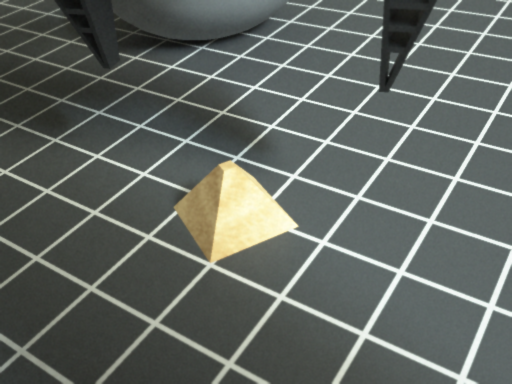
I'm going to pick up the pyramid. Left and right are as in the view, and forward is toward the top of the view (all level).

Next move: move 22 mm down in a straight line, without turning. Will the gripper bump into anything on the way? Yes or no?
No
